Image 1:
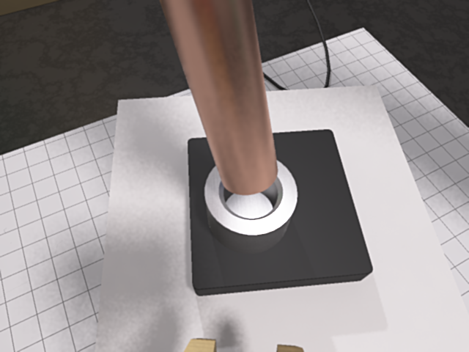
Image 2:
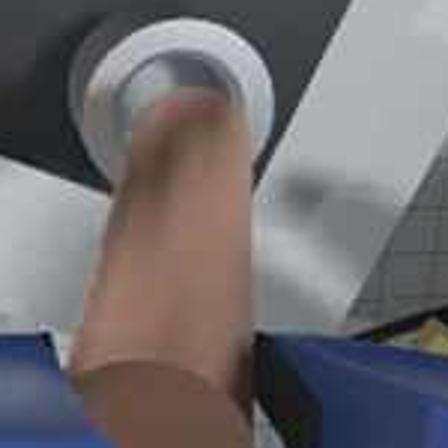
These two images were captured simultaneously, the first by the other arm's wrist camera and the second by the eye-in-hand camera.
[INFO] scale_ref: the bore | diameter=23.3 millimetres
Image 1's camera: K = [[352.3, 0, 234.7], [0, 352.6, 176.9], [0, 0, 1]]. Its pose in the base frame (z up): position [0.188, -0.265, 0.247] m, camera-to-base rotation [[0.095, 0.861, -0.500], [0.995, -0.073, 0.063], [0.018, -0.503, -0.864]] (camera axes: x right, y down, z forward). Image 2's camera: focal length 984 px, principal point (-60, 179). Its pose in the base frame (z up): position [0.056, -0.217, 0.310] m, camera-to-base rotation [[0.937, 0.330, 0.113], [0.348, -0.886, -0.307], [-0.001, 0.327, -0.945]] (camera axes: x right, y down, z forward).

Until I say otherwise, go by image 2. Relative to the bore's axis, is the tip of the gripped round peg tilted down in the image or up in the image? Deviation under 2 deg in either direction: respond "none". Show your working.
Tip at (190, 141)
50 mm back along its center line: (172, 270)
If it were straight, that would be at (274, 243)
The difference has a component of 32.8 px down in the image
At about 6.4 px/mm, that's 32.8 / 6.4 = 5.1 mm
Its back end leans asin(5.1 / 50) = 6° that way, so its tip points up in the image
Final answer: Up
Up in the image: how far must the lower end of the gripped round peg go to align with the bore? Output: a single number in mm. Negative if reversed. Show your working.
Tip at (190, 141), bore at (177, 114)
Gap along the axis ≈ 14.5 mm
Pushed straight in, it lands at (173, 120)
Its miss has a component of 6.2 px down in the image
Scale that way ≈ 4.75 px/mm
Offset = 6.2 / 4.75 = 1.3 mm
Final answer: 1.3
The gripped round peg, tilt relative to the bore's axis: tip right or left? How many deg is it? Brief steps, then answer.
Tip at (190, 141)
50 mm back along its center line: (172, 270)
If it were straight, that would be at (274, 243)
The difference has a component of 94.1 px left
At about 6.93 px/mm, that's 94.1 / 6.93 = 13.6 mm
Its back end leans asin(13.6 / 50) = 16° that way, so its tip points right
Final answer: Right, 16 deg
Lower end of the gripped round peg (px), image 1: (249, 172)
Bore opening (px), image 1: (250, 190)
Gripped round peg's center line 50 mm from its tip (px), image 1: (219, 54)
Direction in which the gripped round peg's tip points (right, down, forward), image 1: [0.19, 0.66, 0.73]
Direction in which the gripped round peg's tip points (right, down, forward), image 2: [0.27, -0.41, 0.87]
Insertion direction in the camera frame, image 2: [0.00, -0.33, 0.95]
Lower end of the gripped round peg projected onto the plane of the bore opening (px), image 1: (247, 190)
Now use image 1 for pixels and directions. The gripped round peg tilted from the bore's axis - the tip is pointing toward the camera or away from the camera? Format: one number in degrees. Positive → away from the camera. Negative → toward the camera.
-10
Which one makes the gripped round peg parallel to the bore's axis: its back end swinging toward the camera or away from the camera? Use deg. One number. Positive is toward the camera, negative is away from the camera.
10
